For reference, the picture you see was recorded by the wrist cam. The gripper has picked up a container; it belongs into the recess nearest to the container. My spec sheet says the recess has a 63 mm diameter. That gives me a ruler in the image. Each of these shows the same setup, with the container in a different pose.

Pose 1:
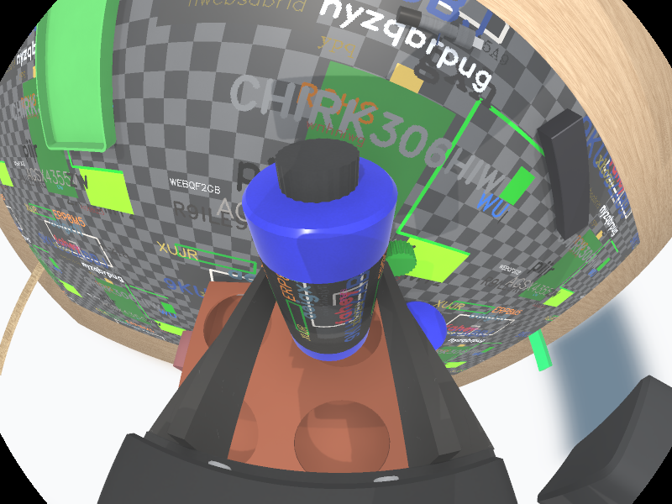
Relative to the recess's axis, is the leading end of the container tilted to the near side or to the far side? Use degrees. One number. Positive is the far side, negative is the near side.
0.0

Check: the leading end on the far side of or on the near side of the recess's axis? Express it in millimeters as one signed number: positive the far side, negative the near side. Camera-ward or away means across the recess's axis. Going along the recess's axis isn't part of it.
+3

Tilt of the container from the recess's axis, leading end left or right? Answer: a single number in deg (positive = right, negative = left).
+0.2

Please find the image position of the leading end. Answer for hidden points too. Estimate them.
(329, 324)

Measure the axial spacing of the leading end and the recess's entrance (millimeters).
1 mm

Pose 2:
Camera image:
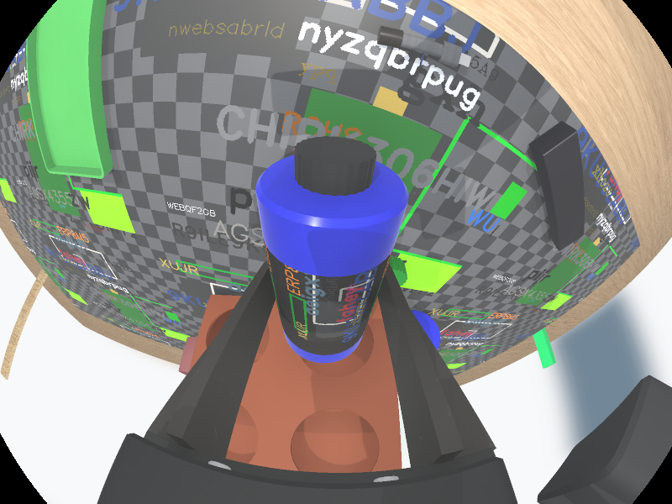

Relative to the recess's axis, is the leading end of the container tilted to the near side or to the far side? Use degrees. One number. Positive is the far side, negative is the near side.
-2.0

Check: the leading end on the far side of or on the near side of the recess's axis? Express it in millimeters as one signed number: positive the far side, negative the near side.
+6

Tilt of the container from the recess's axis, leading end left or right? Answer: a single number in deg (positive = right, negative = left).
-6.4

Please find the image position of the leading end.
(323, 326)

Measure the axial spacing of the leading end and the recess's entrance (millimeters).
16 mm

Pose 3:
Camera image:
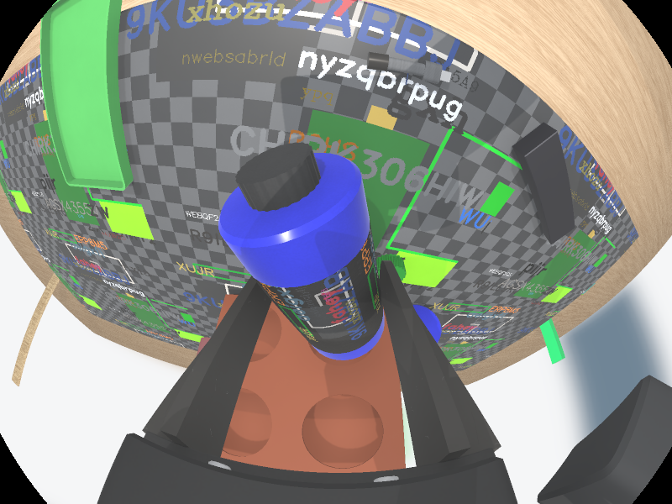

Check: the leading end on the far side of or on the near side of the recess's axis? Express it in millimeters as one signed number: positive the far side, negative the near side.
-6

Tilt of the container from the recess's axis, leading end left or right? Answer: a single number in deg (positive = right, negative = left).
+8.6

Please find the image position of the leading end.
(345, 323)

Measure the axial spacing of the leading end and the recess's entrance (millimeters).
30 mm

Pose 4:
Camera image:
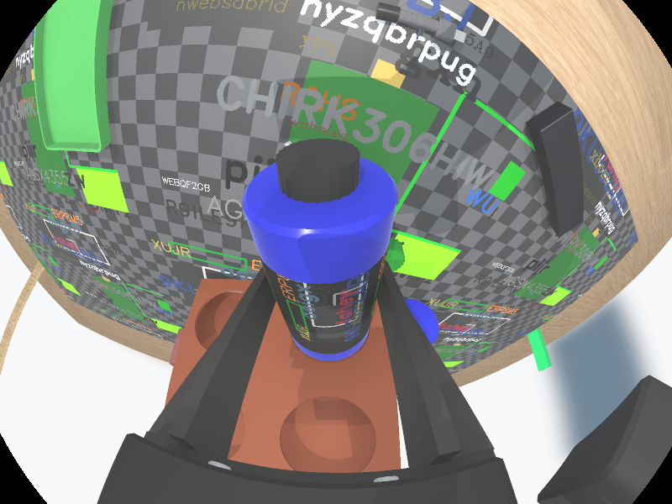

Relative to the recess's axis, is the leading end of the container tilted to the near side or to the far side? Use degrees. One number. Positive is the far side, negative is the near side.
0.0

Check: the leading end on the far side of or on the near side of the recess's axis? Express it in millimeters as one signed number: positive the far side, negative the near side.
0

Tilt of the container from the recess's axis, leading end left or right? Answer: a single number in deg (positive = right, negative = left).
0.0

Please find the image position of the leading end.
(329, 324)

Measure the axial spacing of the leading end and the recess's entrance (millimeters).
0 mm

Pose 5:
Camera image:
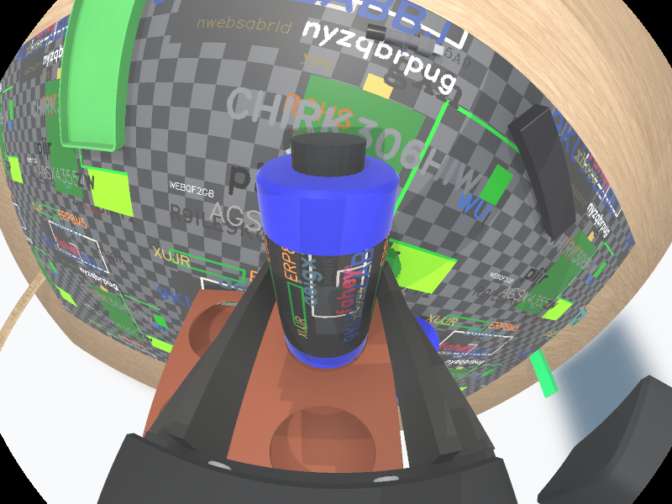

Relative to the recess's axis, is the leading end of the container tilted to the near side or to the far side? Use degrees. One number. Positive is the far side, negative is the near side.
0.0

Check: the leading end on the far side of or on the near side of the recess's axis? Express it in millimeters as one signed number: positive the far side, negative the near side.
0

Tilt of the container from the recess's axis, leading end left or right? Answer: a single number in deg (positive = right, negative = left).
-2.5

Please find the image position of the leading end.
(325, 333)

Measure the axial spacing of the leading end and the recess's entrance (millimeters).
2 mm
